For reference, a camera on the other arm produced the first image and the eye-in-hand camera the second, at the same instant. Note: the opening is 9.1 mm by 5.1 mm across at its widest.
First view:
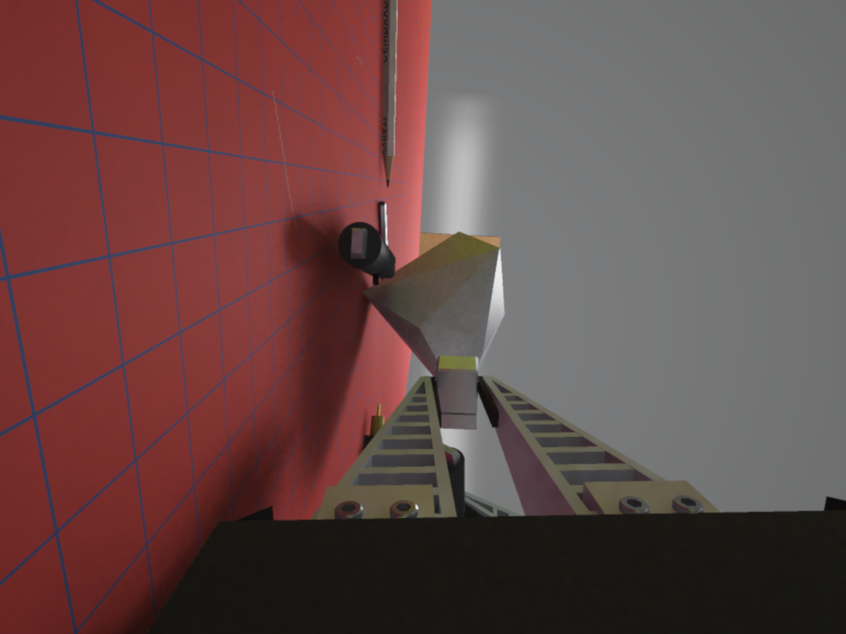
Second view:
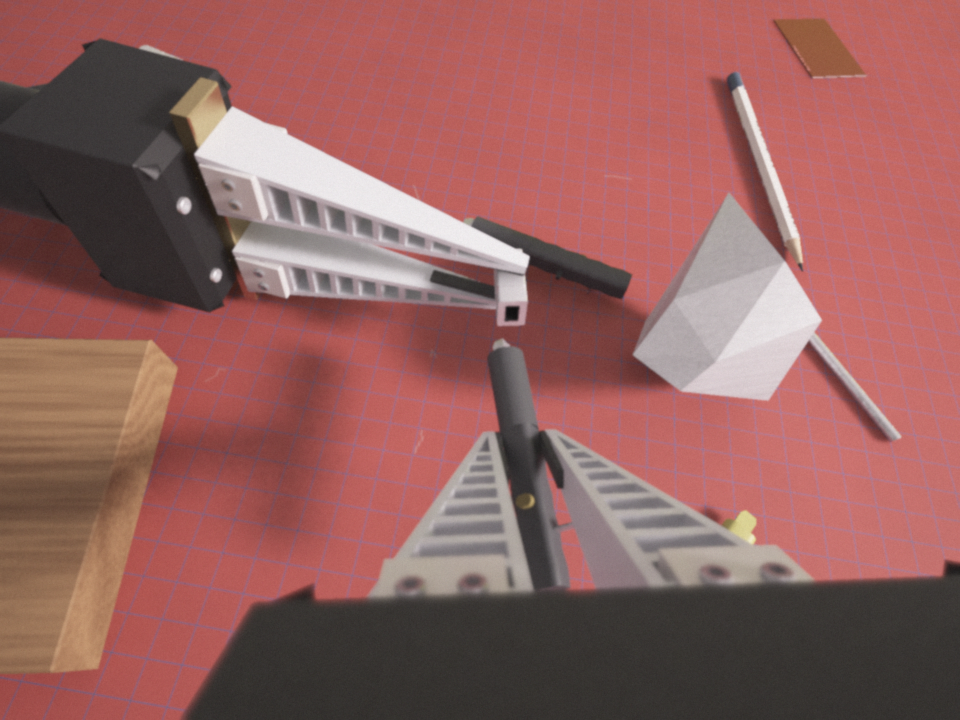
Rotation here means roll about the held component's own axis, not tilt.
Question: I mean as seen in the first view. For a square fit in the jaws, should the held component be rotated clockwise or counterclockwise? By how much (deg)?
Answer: counterclockwise, 30°
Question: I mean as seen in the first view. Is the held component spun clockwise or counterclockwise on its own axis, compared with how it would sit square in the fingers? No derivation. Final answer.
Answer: clockwise
